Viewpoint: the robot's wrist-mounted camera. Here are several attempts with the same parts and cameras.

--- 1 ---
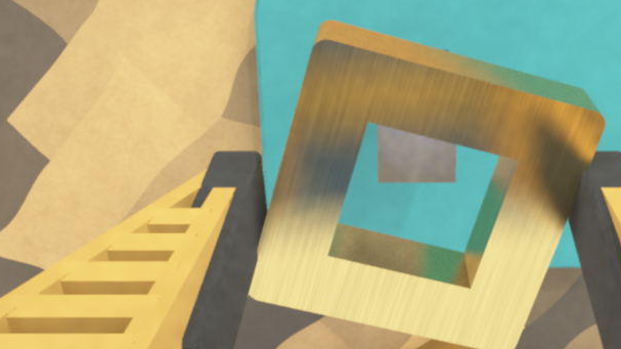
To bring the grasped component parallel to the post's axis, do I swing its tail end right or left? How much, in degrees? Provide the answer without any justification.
left, 2.7°
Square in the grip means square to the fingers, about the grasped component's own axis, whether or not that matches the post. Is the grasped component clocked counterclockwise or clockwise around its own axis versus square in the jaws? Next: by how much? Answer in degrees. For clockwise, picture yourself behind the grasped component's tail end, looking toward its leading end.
clockwise, 16.8°
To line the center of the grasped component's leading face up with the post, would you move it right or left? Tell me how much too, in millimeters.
left, 0.2 mm
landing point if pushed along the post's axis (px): (418, 163)
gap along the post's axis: 3.9 mm

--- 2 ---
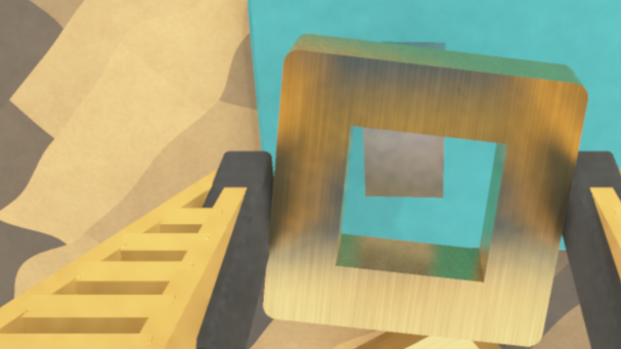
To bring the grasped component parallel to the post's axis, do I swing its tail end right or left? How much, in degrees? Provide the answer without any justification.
left, 1.6°
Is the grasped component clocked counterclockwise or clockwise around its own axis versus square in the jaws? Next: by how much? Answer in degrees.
clockwise, 7.2°
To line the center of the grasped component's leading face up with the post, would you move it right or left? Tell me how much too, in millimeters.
left, 1.9 mm
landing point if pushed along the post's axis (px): (420, 166)
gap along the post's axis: 2.6 mm

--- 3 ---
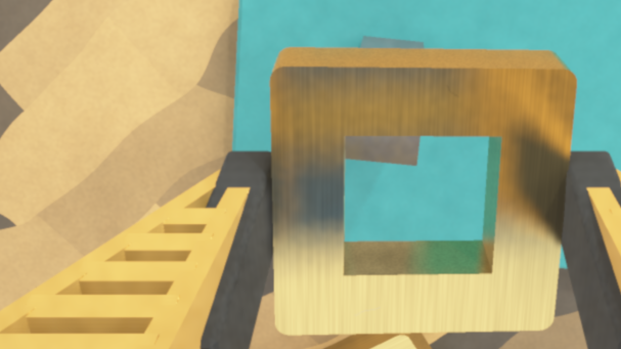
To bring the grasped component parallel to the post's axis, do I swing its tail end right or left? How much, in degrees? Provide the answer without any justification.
left, 4.4°
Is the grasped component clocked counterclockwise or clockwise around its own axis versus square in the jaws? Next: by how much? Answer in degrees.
clockwise, 2.0°
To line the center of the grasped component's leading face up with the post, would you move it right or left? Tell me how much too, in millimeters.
left, 4.3 mm
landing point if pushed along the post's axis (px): (416, 150)
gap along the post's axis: 8.3 mm
